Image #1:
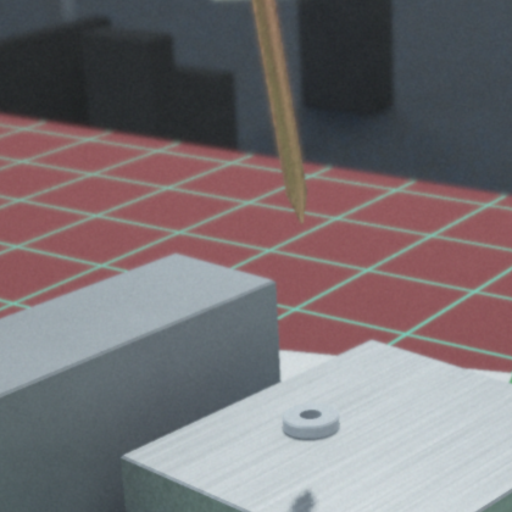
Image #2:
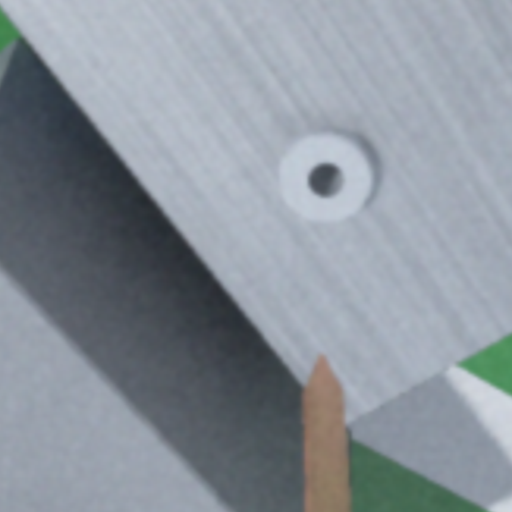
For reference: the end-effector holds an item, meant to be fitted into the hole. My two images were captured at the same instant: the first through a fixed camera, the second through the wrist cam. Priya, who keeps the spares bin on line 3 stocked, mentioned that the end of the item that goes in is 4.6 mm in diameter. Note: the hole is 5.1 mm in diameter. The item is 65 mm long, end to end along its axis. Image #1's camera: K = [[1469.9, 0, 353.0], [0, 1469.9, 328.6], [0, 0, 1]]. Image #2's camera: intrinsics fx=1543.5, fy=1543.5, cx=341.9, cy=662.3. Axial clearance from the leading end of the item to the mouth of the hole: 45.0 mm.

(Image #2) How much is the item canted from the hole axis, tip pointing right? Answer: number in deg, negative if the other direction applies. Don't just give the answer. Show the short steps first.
Tip at (321, 355)
20 mm back along its center line: (327, 474)
If it were straight, that would be at (320, 456)
The difference has a component of 7.5 px right
At about 9.45 px/mm, that's 7.5 / 9.45 = 0.8 mm
Its tail end leans asin(0.8 / 20) = 2° that way, so its tip points left
Answer: -2

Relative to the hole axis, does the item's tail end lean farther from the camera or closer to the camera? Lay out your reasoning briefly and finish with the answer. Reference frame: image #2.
Tip at (321, 355)
20 mm back along its center line: (327, 474)
If it were straight, that would be at (320, 456)
The difference has a component of 19.3 px farther from the camera
At about 7.77 px/mm, that's 19.3 / 7.77 = 2.5 mm
Its tail end leans asin(2.5 / 20) = 7° that way, so its tip points closer to the camera
Answer: farther

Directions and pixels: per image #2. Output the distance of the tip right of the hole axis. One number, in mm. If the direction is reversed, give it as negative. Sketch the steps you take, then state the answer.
Tip at (321, 355), hole at (326, 180)
Gap along the axis ≈ 45.0 mm
Pushed straight in, it lands at (325, 180)
Its miss has a component of 1.1 px left
Scale that way ≈ 7.34 px/mm
Offset = 1.1 / 7.34 = 0.1 mm
Answer: -0.1
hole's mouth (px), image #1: (310, 414)
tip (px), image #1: (301, 222)
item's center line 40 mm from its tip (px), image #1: (270, 39)
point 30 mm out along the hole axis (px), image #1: (304, 289)
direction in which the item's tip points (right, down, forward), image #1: [0.14, 0.89, 0.43]
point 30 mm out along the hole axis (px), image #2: (324, 290)
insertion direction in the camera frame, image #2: [0.00, -0.68, 0.74]
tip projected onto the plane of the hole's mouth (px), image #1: (310, 414)
